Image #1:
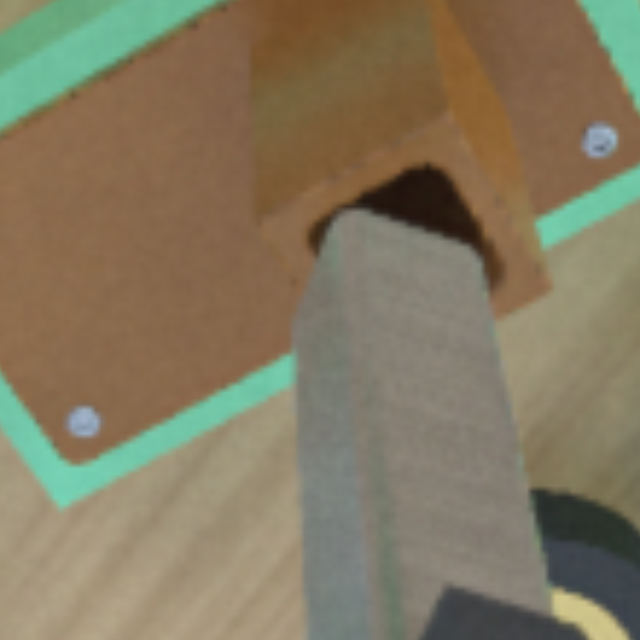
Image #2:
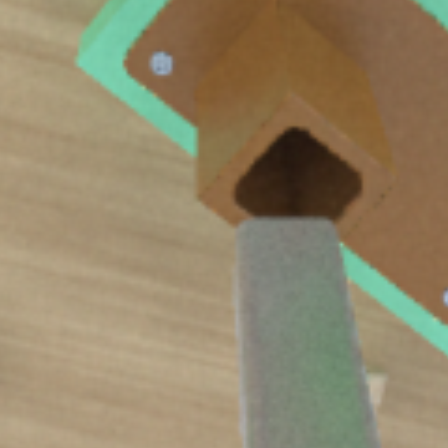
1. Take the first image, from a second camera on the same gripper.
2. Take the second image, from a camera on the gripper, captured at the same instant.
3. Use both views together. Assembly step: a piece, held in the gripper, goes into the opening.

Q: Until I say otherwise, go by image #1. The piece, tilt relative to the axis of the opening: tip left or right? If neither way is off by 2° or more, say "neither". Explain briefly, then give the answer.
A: Tip at (385, 296)
50 mm back along its center line: (422, 585)
If it were straight, that would be at (422, 585)
The difference has a component of 0.0 px right
At about 13.96 px/mm, that's 0.0 / 13.96 = 0.0 mm
Its tail end leans asin(0.0 / 50) = 0° that way
=> neither

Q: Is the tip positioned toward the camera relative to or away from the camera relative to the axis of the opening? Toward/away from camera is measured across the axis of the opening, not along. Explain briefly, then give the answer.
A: Image #1: tip at (385, 296), opening at (405, 257)
Image #2: tip at (285, 265), opening at (297, 190)
Let g be the gap along the axis, d the offset away from image #1's camera, and s the offset to the right in image #1
s ≈ -2.3 mm
In image #1 it looks 3.1 mm out along the axis: 0.4 g + 0.91 d + 0.01 s = 3.1
In image #2 it looks 9.8 mm out along the axis: 0.38 g - 0.29 d - 0.88 s = 9.8
Solving: g = 17.3 mm, d = -4.2 mm
=> toward

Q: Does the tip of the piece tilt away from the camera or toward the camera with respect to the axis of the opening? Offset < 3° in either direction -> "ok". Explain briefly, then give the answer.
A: If it were straight, the piece would be seen about 25° from end-on
It's seen about 25° from end-on
Its tail end leans 25 - 25 = 0°
=> ok
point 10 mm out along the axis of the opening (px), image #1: (411, 301)
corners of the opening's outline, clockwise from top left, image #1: (297, 232), (436, 155), (511, 282), (375, 355)
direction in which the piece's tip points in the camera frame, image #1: [0.00, -0.51, 0.86]
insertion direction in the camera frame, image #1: [0.00, -0.51, 0.86]
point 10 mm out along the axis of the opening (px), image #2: (302, 217)
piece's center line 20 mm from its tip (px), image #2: (293, 330)
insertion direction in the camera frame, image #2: [0.00, -0.51, 0.86]
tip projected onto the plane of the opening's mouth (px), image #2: (278, 216)
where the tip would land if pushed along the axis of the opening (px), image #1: (376, 219)
